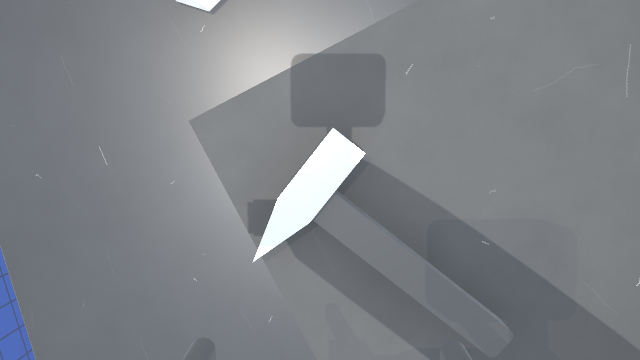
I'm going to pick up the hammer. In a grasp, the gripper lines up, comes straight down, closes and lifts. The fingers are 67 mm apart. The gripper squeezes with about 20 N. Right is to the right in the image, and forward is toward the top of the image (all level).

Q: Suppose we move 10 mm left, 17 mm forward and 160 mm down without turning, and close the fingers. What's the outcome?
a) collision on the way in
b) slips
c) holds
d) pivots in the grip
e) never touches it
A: c
